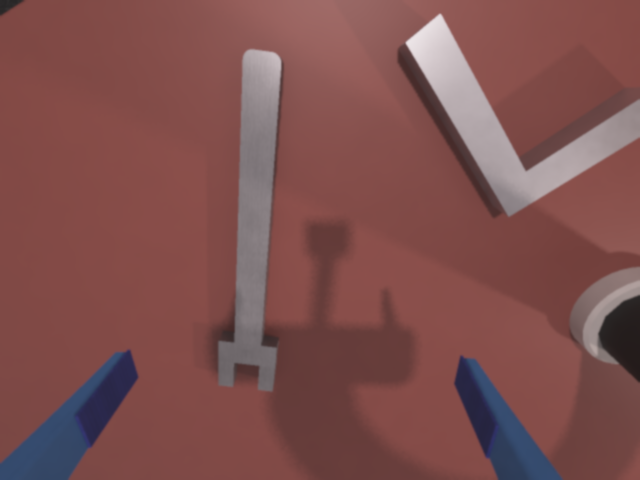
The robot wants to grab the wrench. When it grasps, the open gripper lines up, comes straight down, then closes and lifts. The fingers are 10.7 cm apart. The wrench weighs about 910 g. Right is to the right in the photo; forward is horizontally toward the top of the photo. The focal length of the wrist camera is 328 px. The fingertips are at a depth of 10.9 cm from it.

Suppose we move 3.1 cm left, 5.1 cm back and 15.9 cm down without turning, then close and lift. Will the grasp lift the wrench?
Yes
